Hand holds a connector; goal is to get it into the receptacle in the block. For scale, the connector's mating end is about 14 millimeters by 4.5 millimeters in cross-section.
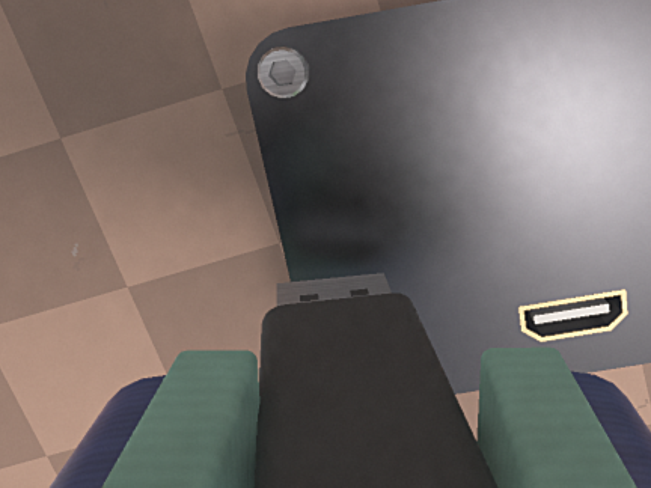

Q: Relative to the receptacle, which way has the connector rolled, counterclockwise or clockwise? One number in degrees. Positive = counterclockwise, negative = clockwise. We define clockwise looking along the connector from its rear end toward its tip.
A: -10

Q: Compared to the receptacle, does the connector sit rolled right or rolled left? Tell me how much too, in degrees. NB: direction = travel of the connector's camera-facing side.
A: right, 10 degrees

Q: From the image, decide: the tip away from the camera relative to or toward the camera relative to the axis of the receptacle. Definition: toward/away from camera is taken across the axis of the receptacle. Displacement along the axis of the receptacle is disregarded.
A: toward

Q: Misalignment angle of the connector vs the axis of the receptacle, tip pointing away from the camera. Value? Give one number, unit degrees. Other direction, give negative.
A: -5

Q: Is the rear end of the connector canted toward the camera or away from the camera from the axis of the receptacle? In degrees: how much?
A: away, 5 degrees

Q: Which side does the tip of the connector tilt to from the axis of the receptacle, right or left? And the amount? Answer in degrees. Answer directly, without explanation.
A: left, 9 degrees

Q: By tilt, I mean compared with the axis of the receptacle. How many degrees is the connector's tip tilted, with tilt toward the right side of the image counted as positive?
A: -9°
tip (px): (331, 292)
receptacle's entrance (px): (573, 317)
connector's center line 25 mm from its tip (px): (362, 454)
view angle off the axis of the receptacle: 38 degrees
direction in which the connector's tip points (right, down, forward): [-0.20, -0.23, 0.95]
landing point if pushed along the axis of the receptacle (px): (334, 270)
